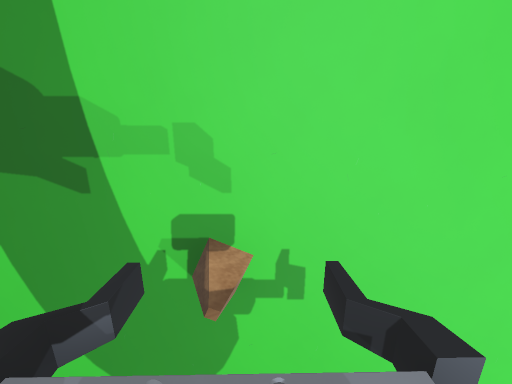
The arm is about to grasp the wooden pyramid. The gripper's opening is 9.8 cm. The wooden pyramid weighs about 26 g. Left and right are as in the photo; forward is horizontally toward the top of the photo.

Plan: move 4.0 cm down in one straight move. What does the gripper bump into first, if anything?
Nothing

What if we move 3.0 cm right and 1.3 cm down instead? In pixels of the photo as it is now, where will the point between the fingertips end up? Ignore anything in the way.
[285, 263]

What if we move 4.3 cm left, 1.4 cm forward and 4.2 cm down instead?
[176, 223]
